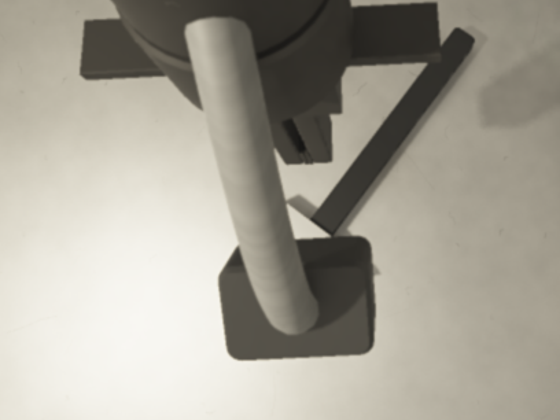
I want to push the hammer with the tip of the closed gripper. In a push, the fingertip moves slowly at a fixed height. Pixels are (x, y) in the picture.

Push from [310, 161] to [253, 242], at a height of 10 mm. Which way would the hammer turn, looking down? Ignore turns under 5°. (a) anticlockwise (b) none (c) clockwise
a
